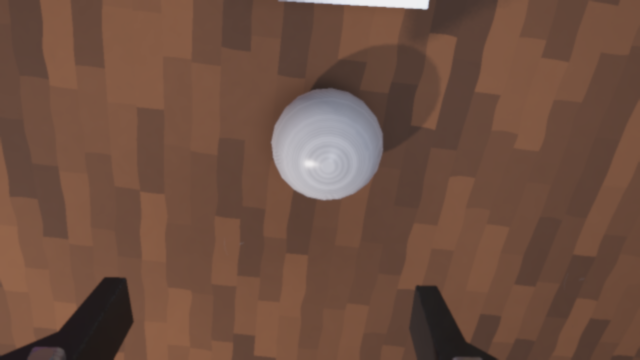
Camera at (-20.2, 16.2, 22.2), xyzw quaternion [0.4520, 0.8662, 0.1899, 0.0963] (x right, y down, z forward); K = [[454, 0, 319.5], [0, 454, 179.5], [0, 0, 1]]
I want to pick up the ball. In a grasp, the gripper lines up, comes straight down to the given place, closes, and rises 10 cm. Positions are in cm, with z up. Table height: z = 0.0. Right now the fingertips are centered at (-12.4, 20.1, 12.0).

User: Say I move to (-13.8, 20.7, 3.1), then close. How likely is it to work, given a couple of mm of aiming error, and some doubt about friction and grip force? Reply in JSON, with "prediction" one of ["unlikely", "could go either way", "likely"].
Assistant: {"prediction": "likely"}
